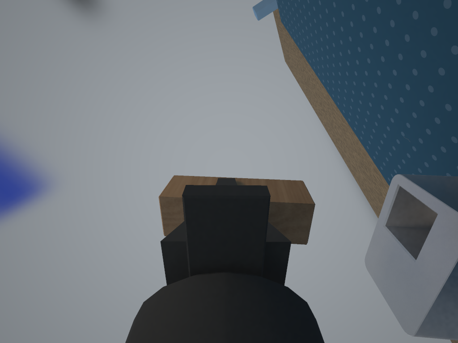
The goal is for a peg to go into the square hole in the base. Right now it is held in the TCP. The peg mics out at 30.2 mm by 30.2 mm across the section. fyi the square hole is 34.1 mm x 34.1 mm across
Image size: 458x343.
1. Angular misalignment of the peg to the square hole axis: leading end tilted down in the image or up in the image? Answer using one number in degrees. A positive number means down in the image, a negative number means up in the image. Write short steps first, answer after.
Leading end at (305, 211)
50 mm back along its center line: (230, 207)
If it were straight, that would be at (230, 207)
The difference has a component of 0.2 px down in the image
At about 1.49 px/mm, that's 0.2 / 1.49 = 0.1 mm
Its back end leans asin(0.1 / 50) = 0° that way
So: 0
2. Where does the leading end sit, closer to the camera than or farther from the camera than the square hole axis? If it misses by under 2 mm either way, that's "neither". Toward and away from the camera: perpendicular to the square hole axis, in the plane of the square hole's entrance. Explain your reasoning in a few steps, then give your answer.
Leading end at (305, 211), square hole at (405, 220)
Gap along the axis ≈ 65.4 mm
Pushed straight in, it lands at (409, 216)
Its miss has a component of 3.6 px closer to the camera
Scale that way ≈ 1.12 px/mm
Offset = 3.6 / 1.12 = 3.2 mm
So: Closer
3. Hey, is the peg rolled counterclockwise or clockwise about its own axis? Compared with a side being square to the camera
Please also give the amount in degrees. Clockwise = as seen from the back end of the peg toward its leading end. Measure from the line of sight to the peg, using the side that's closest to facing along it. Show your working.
Across its leading end, its midline runs from (302, 228) to (309, 192)
Square to the camera, that would run from (305, 233) to (305, 189)
So it's rolled about 33° clockwise
So: Clockwise, 33 degrees
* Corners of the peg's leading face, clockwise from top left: (303, 182), (315, 204), (307, 242), (298, 216)
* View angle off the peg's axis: 75 degrees
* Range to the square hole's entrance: 19.0 cm
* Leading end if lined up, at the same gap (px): (304, 215)
